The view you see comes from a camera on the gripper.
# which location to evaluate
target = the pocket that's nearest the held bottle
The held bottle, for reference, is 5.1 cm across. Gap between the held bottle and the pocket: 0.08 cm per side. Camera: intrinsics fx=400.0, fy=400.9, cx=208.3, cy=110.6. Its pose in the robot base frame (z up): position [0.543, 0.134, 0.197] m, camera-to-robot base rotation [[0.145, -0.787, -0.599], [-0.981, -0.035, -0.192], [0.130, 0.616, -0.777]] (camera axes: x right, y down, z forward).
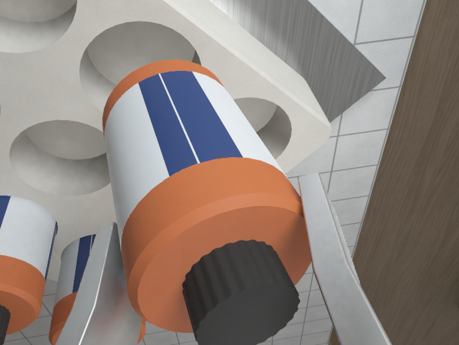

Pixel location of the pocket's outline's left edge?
[80, 78]
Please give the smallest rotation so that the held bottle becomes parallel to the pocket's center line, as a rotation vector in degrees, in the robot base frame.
[-9, -7, 0]
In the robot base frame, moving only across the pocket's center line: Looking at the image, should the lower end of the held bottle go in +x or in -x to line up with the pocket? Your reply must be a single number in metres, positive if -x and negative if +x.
-0.0036
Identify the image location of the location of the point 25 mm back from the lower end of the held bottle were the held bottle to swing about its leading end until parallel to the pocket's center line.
[170, 159]
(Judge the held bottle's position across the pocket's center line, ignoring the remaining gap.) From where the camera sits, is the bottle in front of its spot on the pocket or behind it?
behind
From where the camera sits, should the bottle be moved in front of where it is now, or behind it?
in front
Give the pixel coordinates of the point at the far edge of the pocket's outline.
[145, 123]
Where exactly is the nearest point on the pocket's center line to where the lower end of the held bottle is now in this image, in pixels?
[142, 107]
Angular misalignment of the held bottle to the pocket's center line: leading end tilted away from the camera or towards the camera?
Away
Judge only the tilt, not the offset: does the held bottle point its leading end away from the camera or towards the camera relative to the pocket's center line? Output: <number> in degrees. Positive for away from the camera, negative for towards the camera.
6
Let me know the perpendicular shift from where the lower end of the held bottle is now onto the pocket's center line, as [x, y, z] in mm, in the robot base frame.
[3.6, 10.0, 0.0]
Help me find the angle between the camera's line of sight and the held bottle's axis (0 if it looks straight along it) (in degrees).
35
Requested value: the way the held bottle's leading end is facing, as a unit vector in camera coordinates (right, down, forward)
[-0.30, -0.52, 0.80]
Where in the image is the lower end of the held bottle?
[166, 115]
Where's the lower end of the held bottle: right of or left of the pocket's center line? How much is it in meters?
0.0096 m right
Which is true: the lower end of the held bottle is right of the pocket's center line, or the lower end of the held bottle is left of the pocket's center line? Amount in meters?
0.0096 m right
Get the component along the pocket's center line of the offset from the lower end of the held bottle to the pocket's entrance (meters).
0.0218
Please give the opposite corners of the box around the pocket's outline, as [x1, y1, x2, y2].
[79, 21, 201, 123]
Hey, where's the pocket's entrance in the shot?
[142, 77]
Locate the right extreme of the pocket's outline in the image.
[202, 75]
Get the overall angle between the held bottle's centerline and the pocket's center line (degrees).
11
